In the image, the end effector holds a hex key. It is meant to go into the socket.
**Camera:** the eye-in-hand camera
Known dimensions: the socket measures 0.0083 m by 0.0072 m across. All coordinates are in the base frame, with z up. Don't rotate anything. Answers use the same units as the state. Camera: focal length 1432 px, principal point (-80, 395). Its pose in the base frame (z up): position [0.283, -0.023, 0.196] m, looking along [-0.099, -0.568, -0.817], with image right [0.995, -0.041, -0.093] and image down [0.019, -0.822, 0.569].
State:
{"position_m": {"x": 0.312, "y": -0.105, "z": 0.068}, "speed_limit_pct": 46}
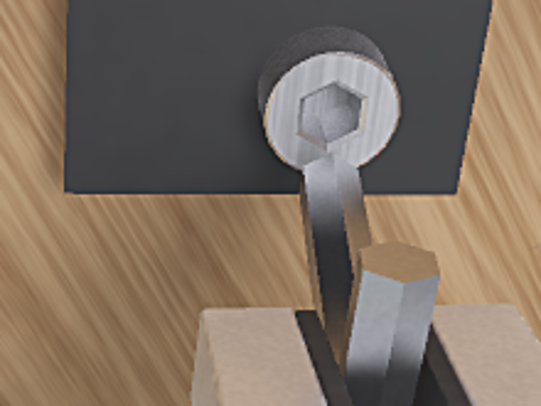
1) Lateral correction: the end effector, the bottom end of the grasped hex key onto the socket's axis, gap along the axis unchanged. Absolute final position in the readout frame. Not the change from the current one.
{"x": 0.313, "y": -0.099, "z": 0.068}
